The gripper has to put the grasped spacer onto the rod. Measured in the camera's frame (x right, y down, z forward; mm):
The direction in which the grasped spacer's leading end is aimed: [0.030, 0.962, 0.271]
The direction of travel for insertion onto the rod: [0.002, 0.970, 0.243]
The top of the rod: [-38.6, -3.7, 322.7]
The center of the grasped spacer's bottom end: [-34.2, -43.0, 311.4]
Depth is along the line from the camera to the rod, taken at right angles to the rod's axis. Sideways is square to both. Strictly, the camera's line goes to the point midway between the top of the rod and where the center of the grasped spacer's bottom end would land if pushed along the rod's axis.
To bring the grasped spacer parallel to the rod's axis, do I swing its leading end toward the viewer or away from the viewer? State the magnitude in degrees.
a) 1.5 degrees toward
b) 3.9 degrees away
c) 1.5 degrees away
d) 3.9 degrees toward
a

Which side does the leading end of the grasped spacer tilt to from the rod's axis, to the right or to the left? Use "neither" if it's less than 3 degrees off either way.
neither

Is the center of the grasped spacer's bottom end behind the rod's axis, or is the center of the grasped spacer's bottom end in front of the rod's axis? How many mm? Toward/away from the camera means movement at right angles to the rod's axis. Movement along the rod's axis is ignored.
1.8 mm in front

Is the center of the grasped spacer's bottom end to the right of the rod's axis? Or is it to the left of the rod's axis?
Right
